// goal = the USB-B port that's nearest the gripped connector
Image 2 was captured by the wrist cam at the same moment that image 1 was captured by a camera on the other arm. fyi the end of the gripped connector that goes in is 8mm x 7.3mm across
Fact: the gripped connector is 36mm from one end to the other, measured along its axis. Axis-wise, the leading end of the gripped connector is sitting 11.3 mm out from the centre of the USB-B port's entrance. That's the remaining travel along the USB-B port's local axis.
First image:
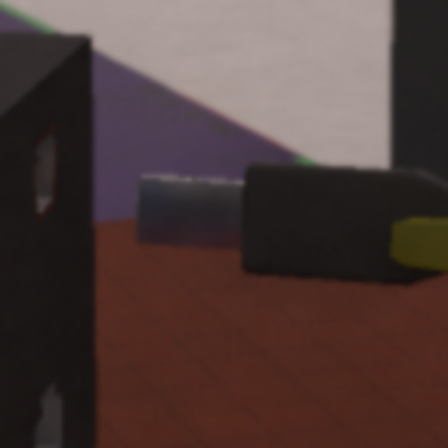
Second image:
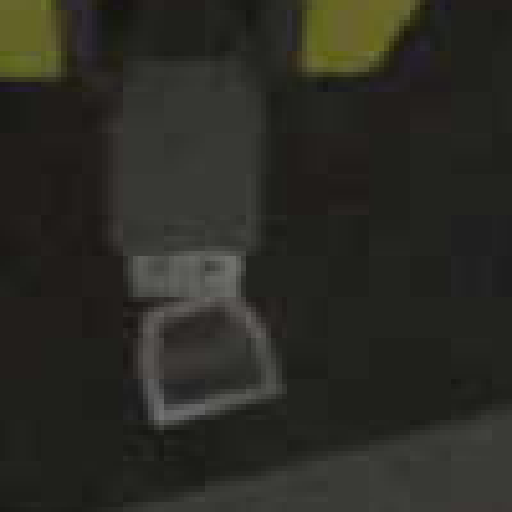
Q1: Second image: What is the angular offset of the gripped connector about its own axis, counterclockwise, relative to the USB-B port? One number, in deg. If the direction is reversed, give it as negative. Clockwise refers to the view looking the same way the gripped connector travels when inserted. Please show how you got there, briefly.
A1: Across its tip, its midline runs from [132, 255] to [237, 253]
Matched to the USB-B port, that would run from [133, 266] to [236, 242]
So it's rolled about 14° clockwise
=> -14
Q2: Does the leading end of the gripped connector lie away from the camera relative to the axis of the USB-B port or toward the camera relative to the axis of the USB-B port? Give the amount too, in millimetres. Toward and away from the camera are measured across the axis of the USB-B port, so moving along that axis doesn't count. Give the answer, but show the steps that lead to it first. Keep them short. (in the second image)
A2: The second image: tip at [184, 254], USB-B port at [204, 354]
The first image: tip at [144, 209], USB-B port at [44, 173]
Let g be the gap along the axis, d the offset away from the second image's camera, and s the offset to the right in the second image
s ≈ -0.7 mm
In the second image it looks 7.7 mm out along the axis: 0.39 g + 0.92 d = 7.7
In the first image it looks 11.2 mm out along the axis: 0.97 g + 0.03 d - 0.24 s = 11.2
Solving: g = 11.3 mm, d = 3.6 mm
=> away, 3.6 mm
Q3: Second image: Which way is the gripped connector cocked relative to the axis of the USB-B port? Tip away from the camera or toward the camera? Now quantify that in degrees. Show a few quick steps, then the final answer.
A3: Tip at [184, 254]
30 mm back along its center line: [181, 56]
If it were straight, that would be at [163, 61]
The difference has a component of 3.6 px away from the camera
At about 13.48 px/mm, that's 3.6 / 13.48 = 0.3 mm
Its tail end leans asin(0.3 / 30) = 1° that way, so its tip points toward the camera
=> toward, 1°
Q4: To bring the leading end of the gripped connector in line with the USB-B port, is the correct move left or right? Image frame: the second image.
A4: right
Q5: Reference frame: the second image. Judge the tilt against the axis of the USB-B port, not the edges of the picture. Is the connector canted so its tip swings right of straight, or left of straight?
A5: Left
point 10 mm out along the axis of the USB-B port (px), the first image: [132, 177]
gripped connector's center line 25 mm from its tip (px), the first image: [369, 224]
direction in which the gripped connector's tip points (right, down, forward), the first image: [-0.97, -0.03, 0.26]
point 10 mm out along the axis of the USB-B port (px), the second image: [198, 303]
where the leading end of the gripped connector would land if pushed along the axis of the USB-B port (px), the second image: [191, 314]
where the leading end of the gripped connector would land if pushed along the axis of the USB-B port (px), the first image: [45, 204]
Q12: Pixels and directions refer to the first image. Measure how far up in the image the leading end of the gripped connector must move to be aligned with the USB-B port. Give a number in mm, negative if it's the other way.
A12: 3.5
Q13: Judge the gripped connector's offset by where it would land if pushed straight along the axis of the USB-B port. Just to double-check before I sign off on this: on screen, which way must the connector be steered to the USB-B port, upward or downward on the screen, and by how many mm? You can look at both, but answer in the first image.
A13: Upward, 3.5 mm
